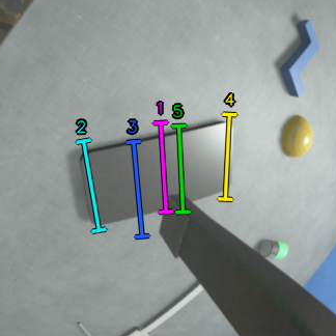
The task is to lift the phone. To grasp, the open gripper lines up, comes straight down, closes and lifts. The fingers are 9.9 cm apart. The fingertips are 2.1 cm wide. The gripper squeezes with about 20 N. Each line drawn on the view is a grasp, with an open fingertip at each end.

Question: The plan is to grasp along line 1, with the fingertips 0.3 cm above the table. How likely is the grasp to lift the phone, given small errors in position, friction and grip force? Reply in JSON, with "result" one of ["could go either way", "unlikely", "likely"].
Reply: {"result": "likely"}
